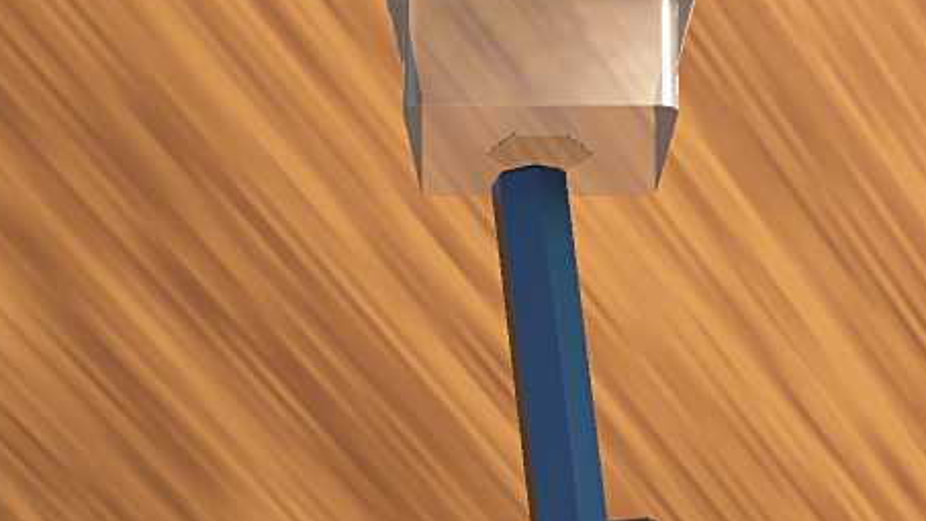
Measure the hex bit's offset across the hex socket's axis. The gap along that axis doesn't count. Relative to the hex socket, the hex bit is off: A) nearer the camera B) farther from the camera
B
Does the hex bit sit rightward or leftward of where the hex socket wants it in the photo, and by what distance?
Leftward, 1 mm
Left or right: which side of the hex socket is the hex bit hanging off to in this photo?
left
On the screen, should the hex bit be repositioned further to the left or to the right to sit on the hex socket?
It should be repositioned further to the right.
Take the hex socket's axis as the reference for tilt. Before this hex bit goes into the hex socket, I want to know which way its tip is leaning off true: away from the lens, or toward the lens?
Toward the lens
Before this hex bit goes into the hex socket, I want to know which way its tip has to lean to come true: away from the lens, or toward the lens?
Away from the lens
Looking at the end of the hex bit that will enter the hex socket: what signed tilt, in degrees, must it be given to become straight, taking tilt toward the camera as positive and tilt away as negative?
-4.5°
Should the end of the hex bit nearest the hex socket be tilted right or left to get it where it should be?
right
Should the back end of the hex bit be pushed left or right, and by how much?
Left, 6.7°
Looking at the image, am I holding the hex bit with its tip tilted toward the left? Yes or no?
Yes
